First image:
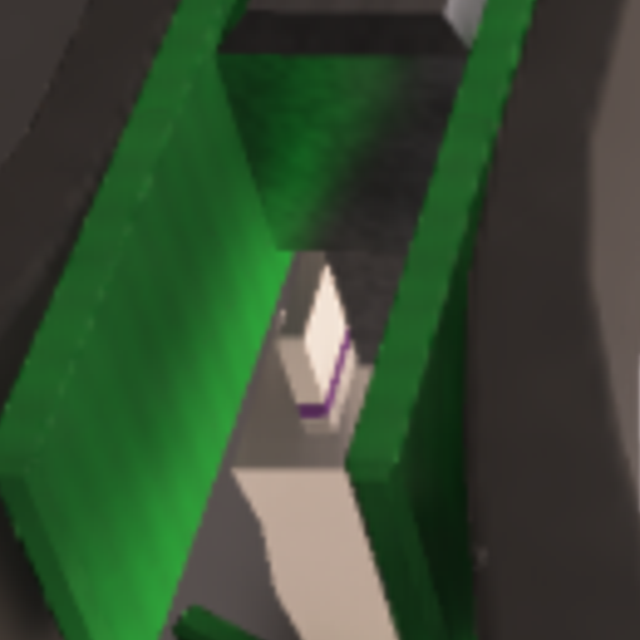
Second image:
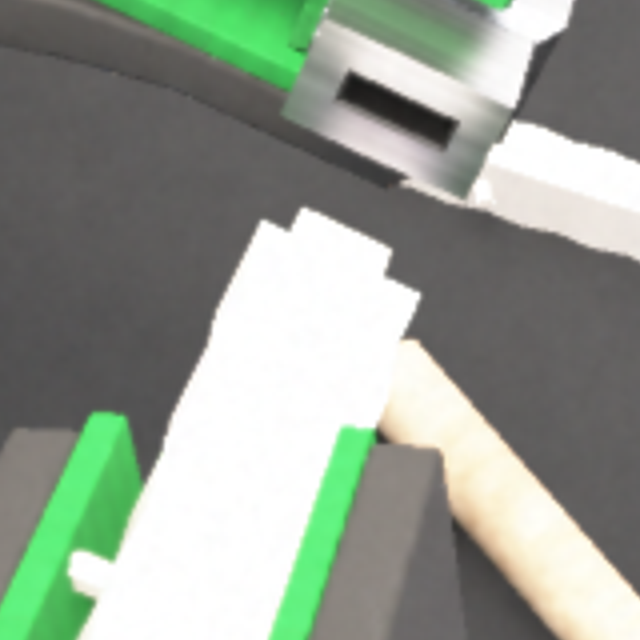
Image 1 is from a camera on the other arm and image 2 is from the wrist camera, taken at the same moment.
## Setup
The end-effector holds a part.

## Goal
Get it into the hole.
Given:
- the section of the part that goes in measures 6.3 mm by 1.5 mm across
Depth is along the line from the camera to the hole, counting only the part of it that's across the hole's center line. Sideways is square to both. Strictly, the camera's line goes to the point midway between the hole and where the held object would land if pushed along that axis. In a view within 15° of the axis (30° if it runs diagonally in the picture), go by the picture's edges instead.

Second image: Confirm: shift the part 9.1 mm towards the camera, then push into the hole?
Yes. It's already straight, so go ahead.
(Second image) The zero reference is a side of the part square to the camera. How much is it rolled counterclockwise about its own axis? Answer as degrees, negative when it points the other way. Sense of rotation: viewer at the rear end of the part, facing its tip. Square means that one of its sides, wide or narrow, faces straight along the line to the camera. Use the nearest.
-5.8
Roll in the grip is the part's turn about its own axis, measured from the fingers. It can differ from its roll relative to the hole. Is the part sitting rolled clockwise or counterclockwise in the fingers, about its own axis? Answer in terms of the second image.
clockwise
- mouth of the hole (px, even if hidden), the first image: (471, 264)
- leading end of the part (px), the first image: (304, 292)
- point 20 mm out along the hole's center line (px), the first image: (531, 505)
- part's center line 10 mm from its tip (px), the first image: (343, 415)
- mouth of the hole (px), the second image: (396, 112)
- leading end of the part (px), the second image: (343, 236)
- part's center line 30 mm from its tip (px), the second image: (231, 534)
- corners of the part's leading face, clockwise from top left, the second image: (302, 207), (390, 249), (382, 264), (294, 223)
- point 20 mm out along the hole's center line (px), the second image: (330, 290)
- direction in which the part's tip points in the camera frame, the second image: [0.04, -0.65, 0.76]
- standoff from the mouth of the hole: 2.7 mm
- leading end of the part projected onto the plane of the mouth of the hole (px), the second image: (351, 214)
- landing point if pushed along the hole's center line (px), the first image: (293, 257)
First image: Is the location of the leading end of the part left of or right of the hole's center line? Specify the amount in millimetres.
left, 8.2 mm
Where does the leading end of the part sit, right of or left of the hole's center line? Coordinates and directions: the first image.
left
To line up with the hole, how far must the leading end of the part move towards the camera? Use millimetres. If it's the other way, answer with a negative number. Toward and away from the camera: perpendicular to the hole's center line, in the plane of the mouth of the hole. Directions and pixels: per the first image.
4.0
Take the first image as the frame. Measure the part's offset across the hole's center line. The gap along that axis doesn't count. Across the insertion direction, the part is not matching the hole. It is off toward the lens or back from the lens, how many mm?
Back from the lens, 4.0 mm.
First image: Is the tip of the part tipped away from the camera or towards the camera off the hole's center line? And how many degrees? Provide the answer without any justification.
0.0°
